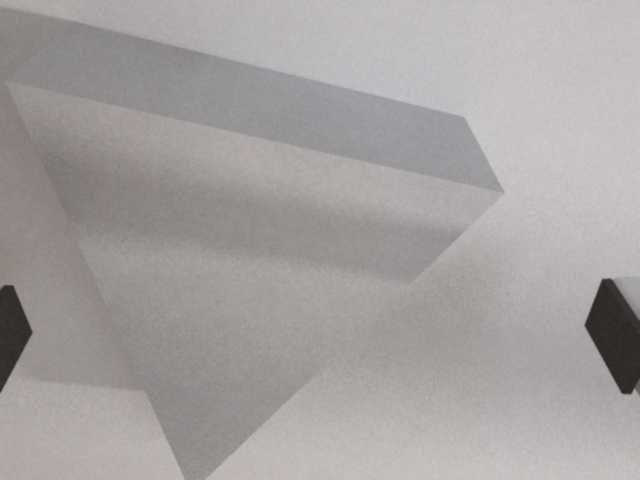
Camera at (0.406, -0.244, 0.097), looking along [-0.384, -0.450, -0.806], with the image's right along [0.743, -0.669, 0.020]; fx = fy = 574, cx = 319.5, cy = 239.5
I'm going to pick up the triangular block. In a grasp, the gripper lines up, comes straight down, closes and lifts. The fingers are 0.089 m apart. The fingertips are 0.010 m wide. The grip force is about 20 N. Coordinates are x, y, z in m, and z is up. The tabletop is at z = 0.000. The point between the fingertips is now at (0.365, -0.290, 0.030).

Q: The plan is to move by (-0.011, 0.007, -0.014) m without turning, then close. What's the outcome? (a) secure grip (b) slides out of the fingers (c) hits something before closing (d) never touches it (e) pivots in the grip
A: a
